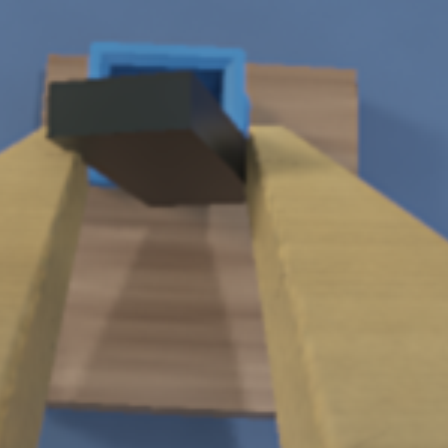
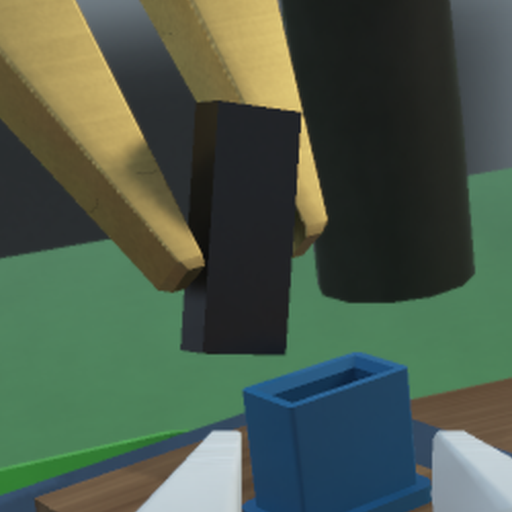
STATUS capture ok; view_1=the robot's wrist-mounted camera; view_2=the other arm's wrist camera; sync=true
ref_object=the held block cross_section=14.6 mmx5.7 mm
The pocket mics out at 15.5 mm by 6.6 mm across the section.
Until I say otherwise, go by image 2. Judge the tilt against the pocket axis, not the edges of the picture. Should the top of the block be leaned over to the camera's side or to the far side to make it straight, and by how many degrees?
To the camera's side, 14 degrees.
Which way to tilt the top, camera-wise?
Toward the camera.
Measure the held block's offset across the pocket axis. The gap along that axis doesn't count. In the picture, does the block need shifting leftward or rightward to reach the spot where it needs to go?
It needs shifting rightward.
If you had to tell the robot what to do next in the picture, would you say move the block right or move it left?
I'd say move it right.
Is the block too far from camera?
Yes
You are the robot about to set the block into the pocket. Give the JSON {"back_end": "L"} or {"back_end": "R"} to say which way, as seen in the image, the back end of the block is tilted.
{"back_end": "R"}
